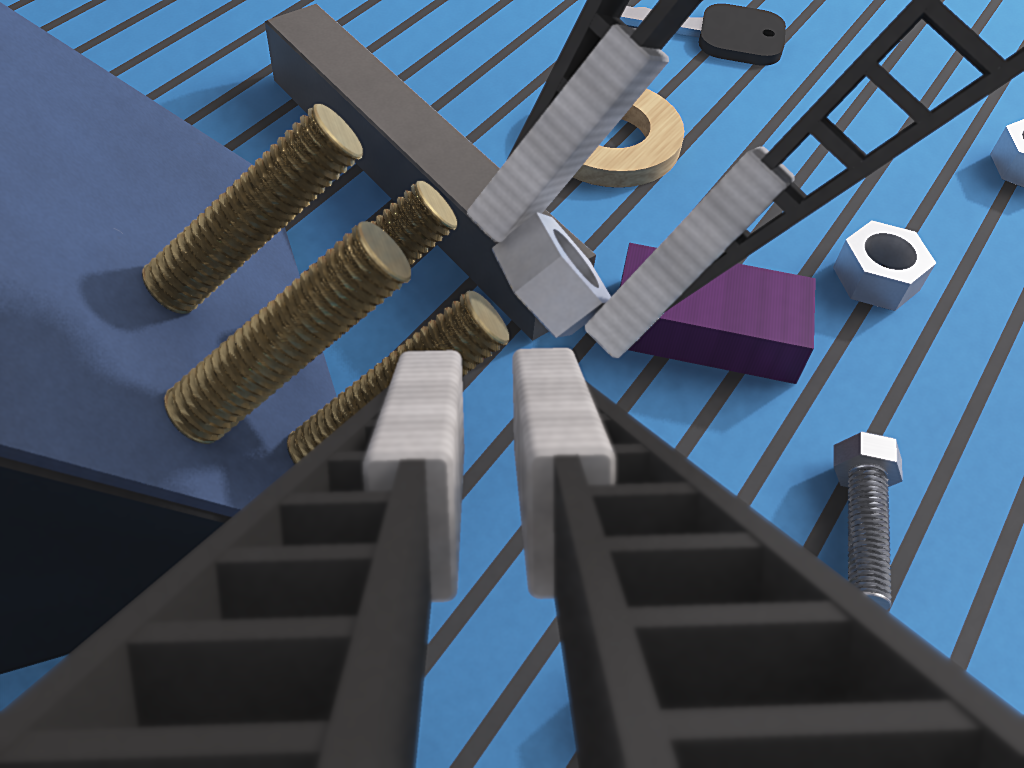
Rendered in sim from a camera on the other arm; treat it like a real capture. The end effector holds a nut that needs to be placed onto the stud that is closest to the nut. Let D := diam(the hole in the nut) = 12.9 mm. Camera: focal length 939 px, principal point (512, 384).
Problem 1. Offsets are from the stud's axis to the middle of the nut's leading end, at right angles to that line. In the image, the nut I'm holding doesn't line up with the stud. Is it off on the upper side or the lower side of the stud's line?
lower
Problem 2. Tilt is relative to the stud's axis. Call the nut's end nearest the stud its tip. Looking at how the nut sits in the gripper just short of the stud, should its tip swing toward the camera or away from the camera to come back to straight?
Its tip should swing 2° away from the camera.
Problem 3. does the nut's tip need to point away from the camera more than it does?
yes
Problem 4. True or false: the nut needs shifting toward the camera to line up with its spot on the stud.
True
